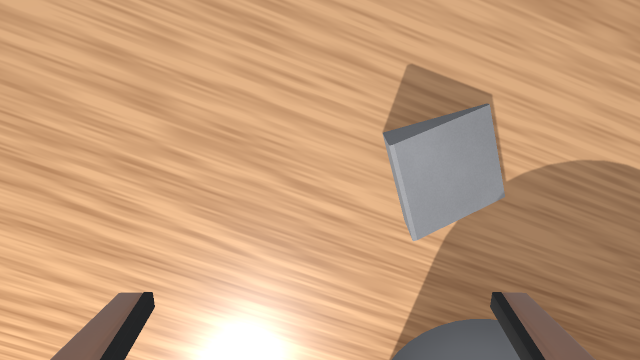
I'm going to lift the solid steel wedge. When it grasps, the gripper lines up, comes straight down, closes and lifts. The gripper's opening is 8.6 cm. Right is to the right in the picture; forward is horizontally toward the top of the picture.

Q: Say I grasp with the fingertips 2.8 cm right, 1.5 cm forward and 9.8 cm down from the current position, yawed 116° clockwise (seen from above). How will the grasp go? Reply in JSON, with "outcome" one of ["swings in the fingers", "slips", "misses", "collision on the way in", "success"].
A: {"outcome": "slips"}
